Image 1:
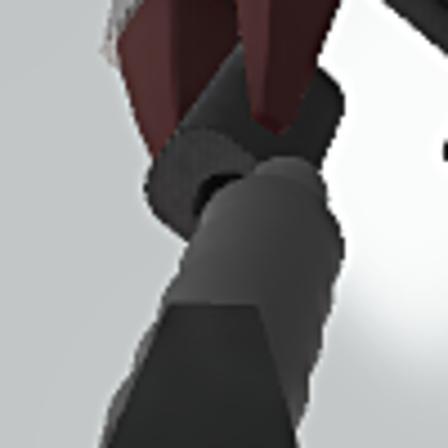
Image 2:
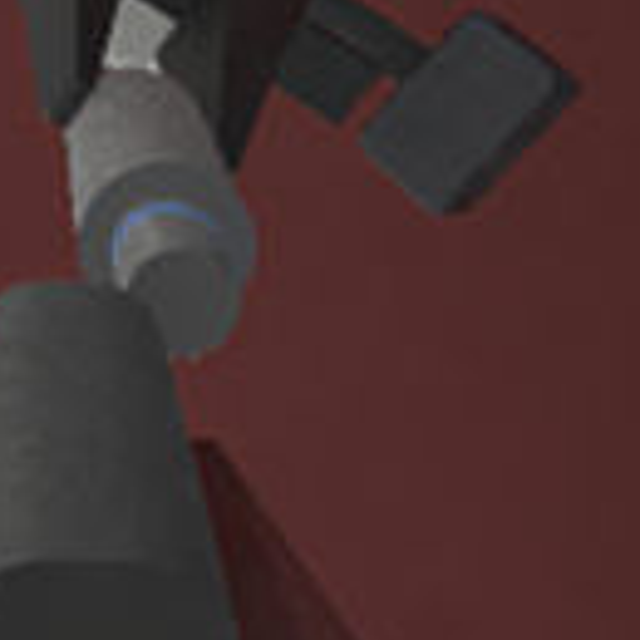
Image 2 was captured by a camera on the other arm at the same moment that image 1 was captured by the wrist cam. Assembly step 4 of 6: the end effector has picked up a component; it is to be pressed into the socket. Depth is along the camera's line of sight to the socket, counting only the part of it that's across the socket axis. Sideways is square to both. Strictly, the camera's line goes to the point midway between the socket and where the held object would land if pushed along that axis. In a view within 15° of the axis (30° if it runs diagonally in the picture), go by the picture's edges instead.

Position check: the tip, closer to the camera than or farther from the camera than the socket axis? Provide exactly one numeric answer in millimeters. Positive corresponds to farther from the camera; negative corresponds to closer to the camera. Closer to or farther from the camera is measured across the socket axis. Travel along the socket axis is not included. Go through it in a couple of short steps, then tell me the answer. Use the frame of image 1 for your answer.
Image 1: tip at (289, 195), socket at (231, 210)
Image 2: tip at (181, 302), socket at (68, 376)
Let g be the gap along the axis, d the offset away from image 1's camera, and s the offset to the right in image 1
s ≈ 8.1 mm
In image 1 it looks -7.4 mm out along the axis: 0.43 g + 0.9 d - 0.03 s = -7.4
In image 2 it looks 15.0 mm across the axis (right is positive): -0.97 d + 0.24 s = 15.0
Solving: g = 11.5 mm, d = -13.5 mm
=> -13.5
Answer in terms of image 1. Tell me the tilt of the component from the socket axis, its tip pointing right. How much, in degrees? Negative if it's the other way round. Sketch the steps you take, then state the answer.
Tip at (289, 195)
30 mm back along its center line: (262, 268)
If it were straight, that would be at (257, 264)
The difference has a component of 6.4 px right
At about 6.22 px/mm, that's 6.4 / 6.22 = 1.0 mm
Its rear end leans asin(1.0 / 30) = 2° that way, so its tip points left
=> -2
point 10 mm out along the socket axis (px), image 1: (220, 231)
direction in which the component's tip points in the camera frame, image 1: [0.13, -0.58, 0.81]
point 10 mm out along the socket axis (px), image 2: (66, 346)
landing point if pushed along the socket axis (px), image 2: (191, 335)
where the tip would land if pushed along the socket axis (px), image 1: (299, 172)
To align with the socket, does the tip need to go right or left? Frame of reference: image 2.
left
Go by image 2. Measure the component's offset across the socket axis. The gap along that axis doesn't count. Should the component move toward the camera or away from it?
away
